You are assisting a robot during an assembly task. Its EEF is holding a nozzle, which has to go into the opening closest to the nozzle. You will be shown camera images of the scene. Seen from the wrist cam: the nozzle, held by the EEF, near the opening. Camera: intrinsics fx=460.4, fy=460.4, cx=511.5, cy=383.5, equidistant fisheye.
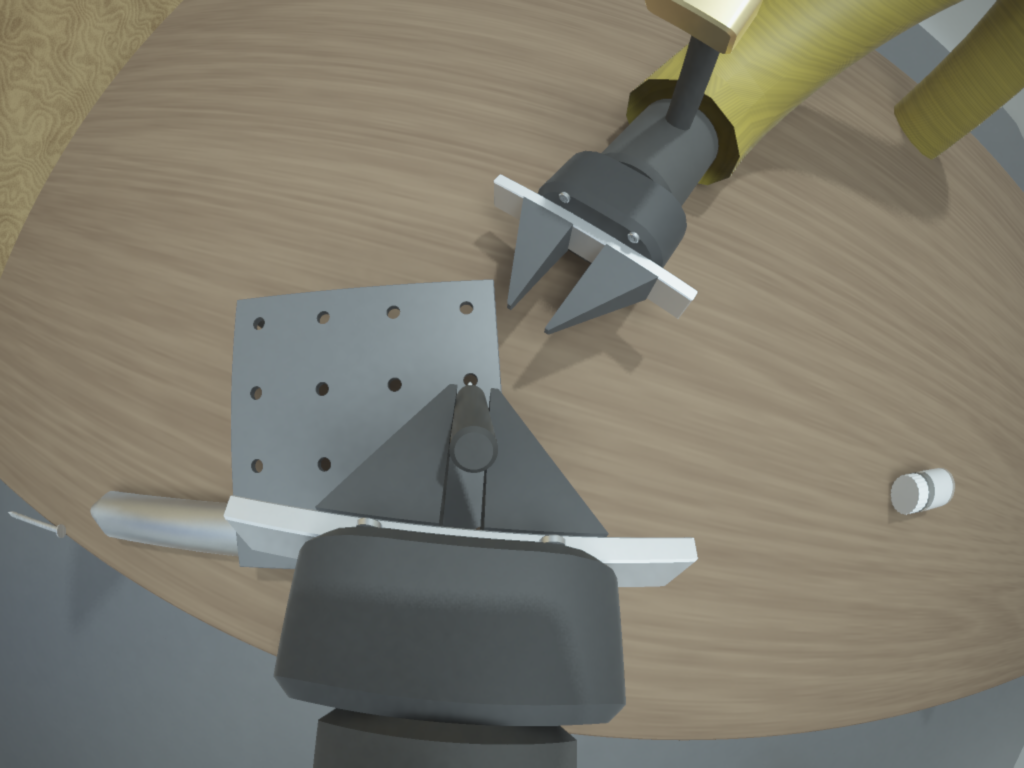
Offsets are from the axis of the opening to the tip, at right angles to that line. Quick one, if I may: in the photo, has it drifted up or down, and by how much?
Down, 2 mm
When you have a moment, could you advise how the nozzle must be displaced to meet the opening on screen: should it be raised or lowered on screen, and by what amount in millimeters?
Raised, 2 mm
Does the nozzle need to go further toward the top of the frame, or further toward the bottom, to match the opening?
Further toward the top
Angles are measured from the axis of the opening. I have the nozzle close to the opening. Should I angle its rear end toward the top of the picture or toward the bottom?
Top
